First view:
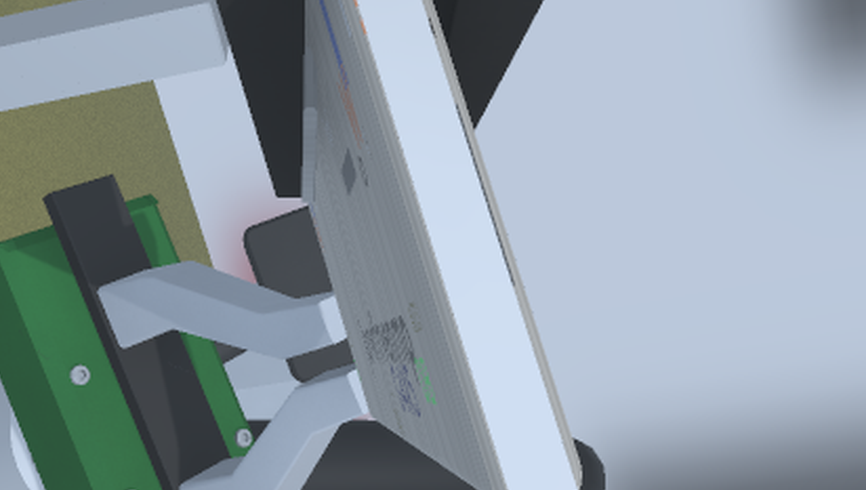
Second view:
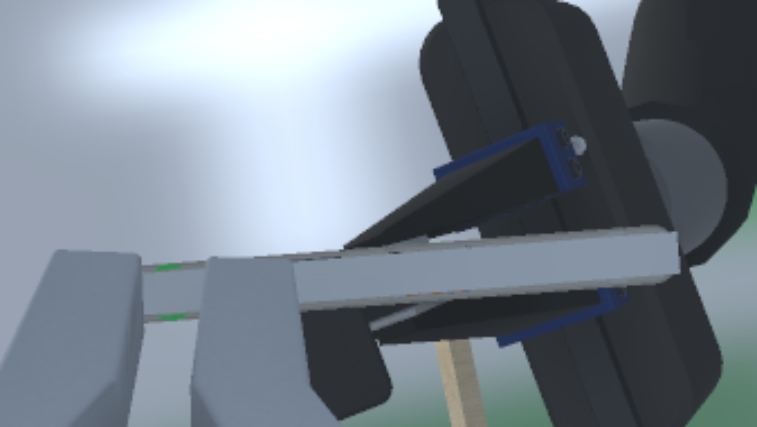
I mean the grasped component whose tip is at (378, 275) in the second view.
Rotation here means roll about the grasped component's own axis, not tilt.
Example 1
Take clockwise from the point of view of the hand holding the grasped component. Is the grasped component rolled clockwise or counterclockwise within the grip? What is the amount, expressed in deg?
16.1° counterclockwise
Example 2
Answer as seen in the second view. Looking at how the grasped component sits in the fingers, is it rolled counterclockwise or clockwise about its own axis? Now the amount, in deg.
16.1° clockwise
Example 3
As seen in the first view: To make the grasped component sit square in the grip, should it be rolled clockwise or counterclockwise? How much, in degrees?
16.1° clockwise
